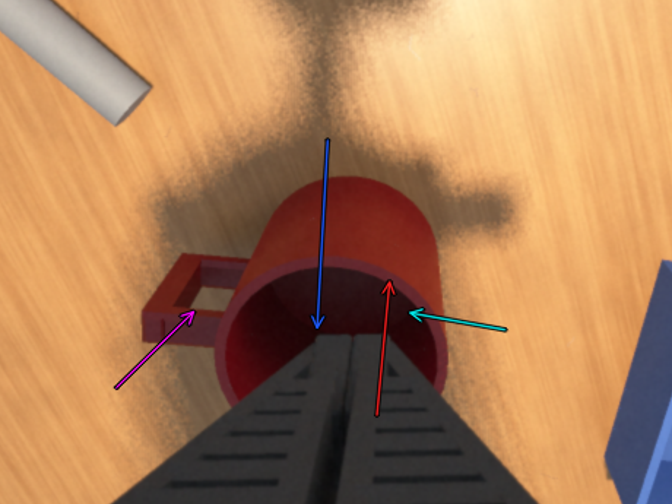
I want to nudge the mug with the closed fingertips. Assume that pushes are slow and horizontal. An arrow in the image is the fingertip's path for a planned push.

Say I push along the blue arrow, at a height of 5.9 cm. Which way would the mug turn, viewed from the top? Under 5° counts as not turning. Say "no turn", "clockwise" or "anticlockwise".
no turn

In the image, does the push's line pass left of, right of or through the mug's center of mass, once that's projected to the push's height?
Through it

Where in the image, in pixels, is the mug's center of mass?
(327, 296)

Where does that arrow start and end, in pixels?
From (327, 139) to (317, 327)
